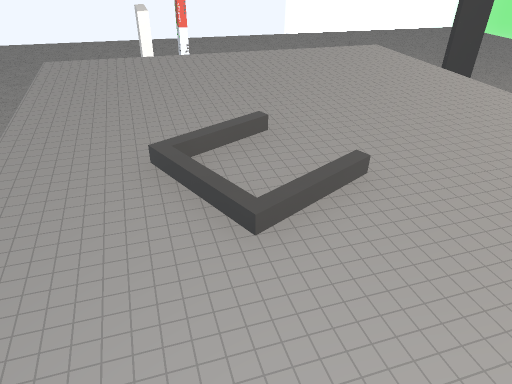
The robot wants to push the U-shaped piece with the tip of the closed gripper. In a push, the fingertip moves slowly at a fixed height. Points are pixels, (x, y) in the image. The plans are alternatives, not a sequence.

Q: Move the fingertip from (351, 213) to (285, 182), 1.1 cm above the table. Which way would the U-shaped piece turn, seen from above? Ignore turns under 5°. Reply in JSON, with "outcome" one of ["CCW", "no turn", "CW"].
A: {"outcome": "no turn"}

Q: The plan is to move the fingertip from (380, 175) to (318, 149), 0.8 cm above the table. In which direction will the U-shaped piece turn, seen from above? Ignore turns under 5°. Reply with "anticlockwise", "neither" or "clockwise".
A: anticlockwise

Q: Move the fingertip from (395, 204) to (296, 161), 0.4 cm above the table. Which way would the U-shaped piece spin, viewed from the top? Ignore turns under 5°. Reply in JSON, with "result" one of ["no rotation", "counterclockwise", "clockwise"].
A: {"result": "counterclockwise"}

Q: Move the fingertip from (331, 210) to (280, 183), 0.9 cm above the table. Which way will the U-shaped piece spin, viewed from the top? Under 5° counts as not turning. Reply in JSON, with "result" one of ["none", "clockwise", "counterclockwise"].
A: {"result": "none"}

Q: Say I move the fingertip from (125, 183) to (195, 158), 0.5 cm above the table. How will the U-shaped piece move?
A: It slides, and turns clockwise by about 15° (seen from above).

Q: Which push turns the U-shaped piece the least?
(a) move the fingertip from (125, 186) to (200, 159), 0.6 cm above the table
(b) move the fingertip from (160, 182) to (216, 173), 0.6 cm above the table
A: (b)

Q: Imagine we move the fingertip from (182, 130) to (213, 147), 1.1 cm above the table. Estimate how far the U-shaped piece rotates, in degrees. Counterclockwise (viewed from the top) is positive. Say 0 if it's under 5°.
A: 0

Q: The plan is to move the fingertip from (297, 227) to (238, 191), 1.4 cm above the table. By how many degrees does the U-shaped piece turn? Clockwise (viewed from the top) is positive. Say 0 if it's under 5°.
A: 11

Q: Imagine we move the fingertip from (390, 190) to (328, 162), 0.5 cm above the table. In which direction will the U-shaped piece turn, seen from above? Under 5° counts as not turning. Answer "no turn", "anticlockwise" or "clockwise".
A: anticlockwise
